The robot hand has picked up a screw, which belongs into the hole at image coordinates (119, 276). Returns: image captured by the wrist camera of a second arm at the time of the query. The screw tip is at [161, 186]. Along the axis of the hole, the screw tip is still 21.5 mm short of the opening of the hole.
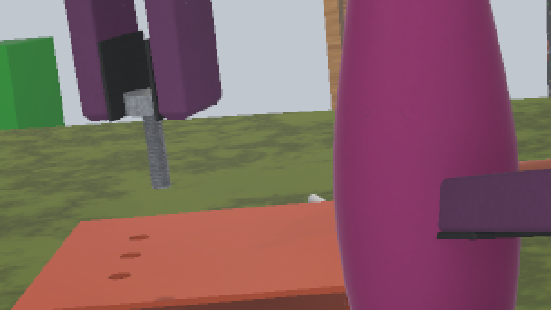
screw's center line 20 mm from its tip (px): [150, 106]
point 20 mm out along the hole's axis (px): [110, 198]
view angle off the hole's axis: 74°
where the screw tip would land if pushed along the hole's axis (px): [171, 270]
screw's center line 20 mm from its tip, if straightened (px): [152, 105]

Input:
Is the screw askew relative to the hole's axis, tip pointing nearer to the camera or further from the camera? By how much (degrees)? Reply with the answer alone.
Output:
further, 3°
